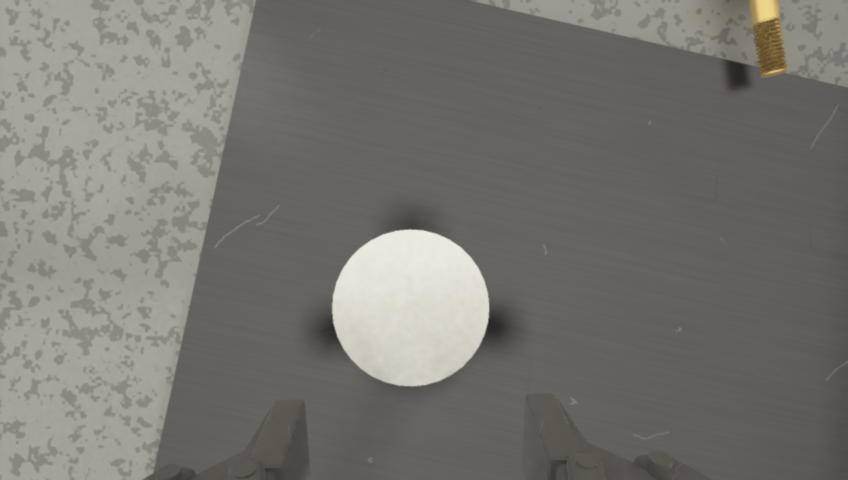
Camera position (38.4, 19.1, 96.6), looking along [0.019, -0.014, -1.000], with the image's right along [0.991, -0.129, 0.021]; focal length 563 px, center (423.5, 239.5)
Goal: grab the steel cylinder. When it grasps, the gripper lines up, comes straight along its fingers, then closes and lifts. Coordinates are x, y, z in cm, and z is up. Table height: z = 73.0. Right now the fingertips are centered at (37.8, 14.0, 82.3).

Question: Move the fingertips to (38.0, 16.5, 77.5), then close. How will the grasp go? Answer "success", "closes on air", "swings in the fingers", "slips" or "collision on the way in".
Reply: success

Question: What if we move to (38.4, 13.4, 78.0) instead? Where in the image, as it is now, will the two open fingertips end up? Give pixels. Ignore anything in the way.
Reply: (351, 404) and (516, 400)

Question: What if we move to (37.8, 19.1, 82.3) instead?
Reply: (281, 240) and (497, 236)
